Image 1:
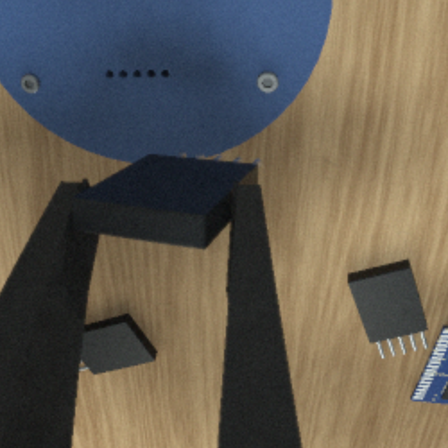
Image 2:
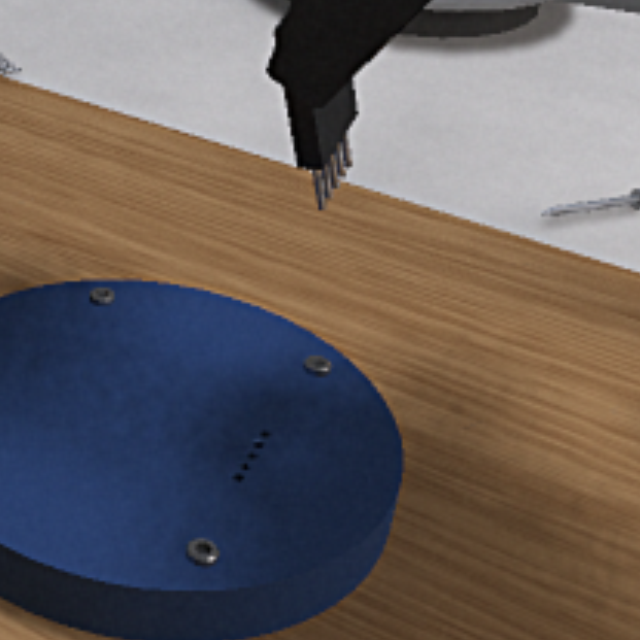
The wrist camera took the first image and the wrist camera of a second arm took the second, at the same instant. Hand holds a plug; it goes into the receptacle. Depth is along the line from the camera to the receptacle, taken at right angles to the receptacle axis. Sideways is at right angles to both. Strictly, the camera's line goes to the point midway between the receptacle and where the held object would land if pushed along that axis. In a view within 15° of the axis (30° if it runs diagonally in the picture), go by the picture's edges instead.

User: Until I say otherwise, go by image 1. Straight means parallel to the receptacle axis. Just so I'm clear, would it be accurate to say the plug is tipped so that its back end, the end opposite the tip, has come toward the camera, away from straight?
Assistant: Yes

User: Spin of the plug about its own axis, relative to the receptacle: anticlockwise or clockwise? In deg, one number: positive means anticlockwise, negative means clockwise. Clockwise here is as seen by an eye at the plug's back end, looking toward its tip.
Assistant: -2

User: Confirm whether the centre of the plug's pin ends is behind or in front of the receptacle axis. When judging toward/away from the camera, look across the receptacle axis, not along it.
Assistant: in front

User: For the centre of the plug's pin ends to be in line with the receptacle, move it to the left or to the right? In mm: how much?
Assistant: 22.8 mm left

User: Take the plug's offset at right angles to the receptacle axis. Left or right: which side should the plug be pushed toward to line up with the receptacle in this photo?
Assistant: left

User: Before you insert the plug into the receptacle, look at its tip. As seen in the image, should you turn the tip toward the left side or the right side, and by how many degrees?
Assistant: The left side, 15 degrees
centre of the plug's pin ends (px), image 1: (219, 158)
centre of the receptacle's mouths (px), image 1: (136, 73)
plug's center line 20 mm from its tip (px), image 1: (178, 190)
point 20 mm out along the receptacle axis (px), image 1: (112, 107)
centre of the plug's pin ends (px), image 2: (335, 186)
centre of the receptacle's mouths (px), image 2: (251, 454)
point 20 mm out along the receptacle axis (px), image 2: (266, 361)
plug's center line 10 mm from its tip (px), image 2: (327, 137)
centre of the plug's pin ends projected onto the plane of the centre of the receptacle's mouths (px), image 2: (300, 379)
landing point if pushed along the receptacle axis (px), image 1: (246, 74)

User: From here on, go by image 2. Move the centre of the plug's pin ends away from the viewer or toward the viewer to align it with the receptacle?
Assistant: toward

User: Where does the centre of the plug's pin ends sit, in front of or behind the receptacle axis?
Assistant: behind
